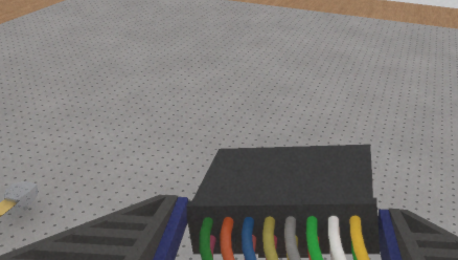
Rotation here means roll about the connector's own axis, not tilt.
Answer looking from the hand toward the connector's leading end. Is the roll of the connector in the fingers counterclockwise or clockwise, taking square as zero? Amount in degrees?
8.8° counterclockwise
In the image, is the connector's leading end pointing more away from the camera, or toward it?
Away
